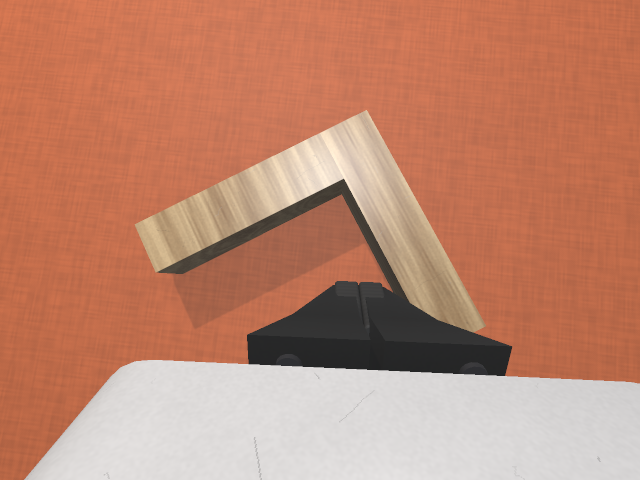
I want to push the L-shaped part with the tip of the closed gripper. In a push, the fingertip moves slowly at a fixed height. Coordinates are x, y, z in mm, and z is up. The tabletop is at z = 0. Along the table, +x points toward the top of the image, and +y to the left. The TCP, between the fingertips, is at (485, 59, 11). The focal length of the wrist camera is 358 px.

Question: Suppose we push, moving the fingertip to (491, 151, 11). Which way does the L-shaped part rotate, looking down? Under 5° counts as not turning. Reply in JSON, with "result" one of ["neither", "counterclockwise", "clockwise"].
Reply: {"result": "neither"}
